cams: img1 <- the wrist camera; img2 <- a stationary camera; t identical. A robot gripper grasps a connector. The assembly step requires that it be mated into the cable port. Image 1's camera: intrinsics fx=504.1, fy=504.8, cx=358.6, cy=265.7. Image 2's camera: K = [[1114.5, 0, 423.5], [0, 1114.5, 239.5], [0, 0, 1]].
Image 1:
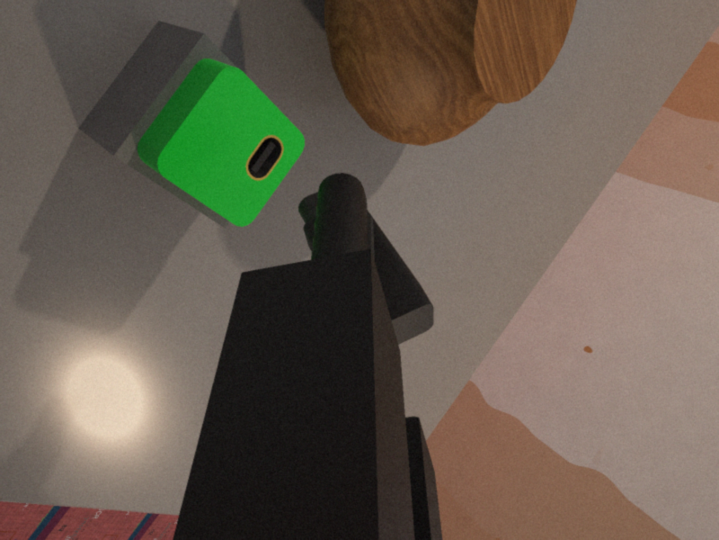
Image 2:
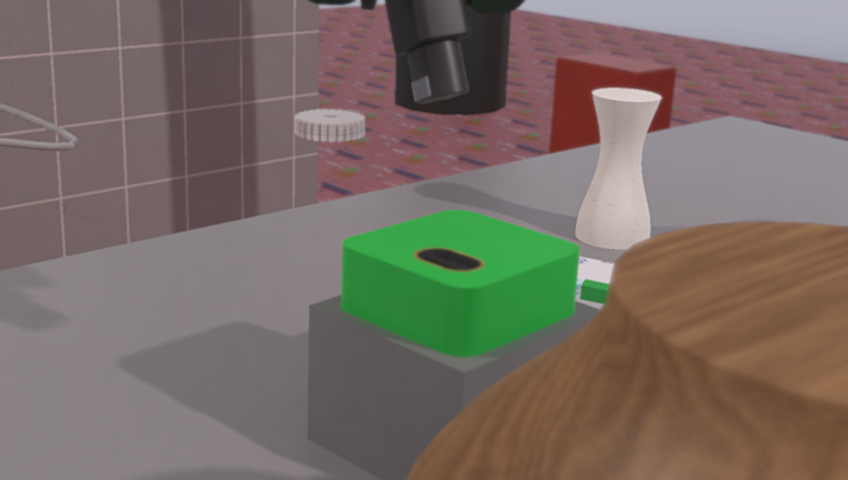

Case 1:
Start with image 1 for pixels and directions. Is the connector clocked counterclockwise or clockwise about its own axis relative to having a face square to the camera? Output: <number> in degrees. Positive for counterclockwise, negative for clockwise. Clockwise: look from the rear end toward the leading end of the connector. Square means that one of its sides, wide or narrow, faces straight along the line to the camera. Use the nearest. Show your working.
Across its leading end, its midline runs from [298, 210] to [343, 193]
Square to the camera, that would run from [300, 214] to [341, 188]
So it's rolled about 14° clockwise
Final answer: -14

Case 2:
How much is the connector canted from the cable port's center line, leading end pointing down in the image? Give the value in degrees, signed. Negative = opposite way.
-20

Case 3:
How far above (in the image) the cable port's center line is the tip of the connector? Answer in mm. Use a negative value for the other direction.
-3.4

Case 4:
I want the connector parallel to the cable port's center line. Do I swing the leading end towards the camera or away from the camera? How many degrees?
towards, 5 degrees

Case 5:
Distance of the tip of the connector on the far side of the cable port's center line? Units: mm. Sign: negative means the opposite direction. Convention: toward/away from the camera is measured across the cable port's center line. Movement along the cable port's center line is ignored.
-0.5

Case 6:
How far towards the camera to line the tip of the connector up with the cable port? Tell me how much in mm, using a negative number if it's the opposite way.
-0.5

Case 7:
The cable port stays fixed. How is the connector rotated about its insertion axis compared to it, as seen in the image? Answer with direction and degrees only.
clockwise 26 degrees

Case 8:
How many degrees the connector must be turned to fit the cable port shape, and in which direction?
26° counterclockwise
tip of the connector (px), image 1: [320, 201]
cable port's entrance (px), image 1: [265, 158]
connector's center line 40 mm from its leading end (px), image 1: [388, 310]
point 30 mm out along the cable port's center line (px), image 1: [326, 190]
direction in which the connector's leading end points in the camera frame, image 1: [-0.41, -0.67, 0.62]
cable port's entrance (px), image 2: [448, 259]
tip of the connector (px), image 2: [442, 97]
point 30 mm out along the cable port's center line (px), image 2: [457, 104]
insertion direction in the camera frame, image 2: [-0.04, 0.95, 0.32]
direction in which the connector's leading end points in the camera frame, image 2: [0.19, 0.98, 0.06]
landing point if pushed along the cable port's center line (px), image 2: [435, 254]
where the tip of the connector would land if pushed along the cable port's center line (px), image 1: [258, 167]

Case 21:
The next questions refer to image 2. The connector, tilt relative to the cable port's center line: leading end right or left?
right

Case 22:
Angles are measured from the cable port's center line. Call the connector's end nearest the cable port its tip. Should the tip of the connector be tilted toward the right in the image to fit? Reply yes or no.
no
